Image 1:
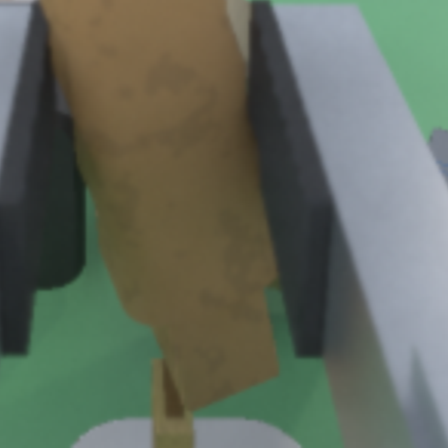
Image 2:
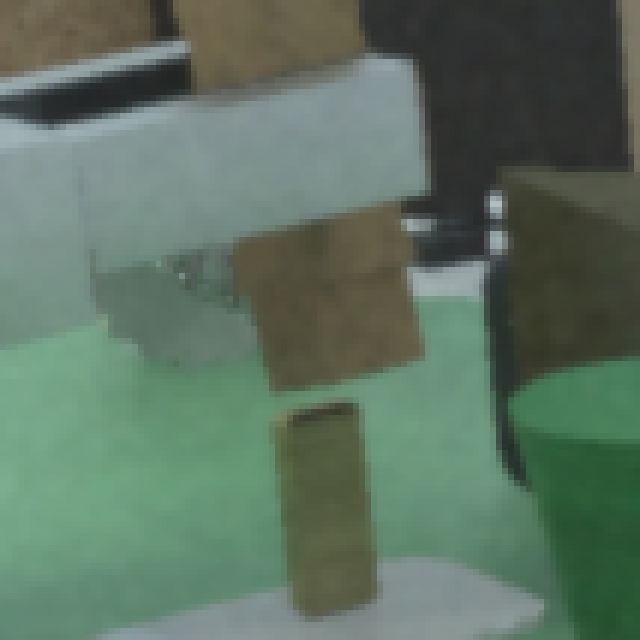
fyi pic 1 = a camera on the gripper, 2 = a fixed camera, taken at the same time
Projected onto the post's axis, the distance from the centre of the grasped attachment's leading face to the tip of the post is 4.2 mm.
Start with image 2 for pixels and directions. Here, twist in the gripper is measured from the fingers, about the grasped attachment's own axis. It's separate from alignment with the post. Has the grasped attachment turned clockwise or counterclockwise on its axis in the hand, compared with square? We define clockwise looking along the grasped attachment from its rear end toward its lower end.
counterclockwise
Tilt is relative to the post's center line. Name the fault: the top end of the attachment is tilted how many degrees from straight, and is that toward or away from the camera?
9.9 degrees away from the camera
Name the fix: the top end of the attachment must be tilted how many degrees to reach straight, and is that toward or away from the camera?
9.9 degrees toward the camera
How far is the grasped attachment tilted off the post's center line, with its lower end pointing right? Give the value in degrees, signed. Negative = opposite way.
6.3
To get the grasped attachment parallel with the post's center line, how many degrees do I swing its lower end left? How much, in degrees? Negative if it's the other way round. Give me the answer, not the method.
6.3
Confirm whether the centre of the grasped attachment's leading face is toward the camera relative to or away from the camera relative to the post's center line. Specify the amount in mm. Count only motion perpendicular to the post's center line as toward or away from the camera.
toward, 2 mm
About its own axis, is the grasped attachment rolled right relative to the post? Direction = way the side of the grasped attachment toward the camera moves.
yes
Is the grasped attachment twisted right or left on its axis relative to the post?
right
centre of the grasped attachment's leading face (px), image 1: [207, 338]
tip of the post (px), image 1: [172, 386]
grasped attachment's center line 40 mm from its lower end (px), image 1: [143, 53]
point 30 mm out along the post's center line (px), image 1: [175, 171]
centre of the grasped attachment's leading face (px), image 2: [348, 376]
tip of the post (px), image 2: [314, 405]
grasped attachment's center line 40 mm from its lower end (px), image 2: [283, 79]
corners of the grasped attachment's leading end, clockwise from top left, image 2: [267, 394], [366, 365], [429, 358], [330, 387]
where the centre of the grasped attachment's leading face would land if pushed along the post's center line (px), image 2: [352, 407]
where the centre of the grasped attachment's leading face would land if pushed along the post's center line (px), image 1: [206, 366]
